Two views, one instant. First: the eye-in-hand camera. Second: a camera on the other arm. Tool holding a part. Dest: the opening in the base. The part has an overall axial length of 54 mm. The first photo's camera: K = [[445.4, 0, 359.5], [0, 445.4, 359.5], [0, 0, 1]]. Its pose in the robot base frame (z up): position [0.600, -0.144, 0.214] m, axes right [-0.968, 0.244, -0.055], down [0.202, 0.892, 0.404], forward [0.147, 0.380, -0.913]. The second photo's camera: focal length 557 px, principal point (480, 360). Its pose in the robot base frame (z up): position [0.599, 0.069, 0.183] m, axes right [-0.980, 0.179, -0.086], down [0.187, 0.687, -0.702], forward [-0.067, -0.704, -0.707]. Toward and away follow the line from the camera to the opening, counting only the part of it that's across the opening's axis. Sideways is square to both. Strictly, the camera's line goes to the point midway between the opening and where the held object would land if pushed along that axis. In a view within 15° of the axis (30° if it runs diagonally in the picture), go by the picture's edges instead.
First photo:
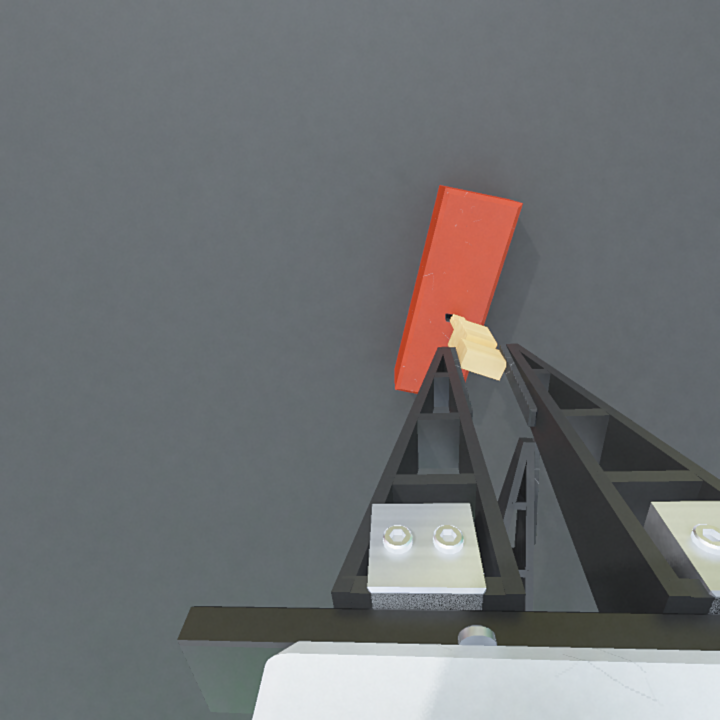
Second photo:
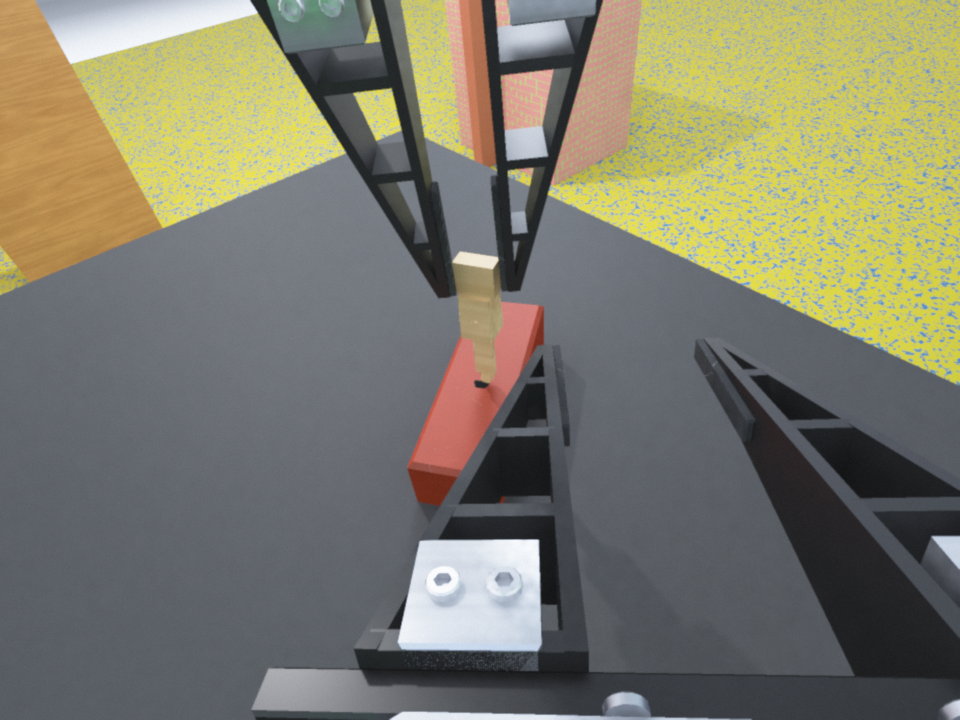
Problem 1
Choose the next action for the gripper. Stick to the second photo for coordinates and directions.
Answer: Tilt the part's rear end 2° toward the viewer, pivoting on its tip. Twist it 7° anticlockwise, as seen from its rear end. Move the part 2 mm to the left. Then push it straight in.
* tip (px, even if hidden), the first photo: (457, 318)
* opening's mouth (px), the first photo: (451, 318)
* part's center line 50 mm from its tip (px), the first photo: (480, 360)
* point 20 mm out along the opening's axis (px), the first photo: (457, 334)
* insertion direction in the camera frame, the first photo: [0.05, -0.40, 0.91]
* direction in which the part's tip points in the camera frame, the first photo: [0.05, -0.37, 0.93]
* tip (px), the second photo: (487, 380)
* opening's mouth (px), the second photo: (481, 384)
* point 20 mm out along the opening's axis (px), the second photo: (476, 347)
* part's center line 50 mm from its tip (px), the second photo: (476, 271)
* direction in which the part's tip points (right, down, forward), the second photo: [0.07, 0.73, 0.68]
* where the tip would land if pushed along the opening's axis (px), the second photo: (487, 383)
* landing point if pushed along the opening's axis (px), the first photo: (456, 317)
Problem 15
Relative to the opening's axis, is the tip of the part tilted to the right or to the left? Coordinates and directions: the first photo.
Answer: left
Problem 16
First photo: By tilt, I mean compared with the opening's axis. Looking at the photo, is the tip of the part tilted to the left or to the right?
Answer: To the left.
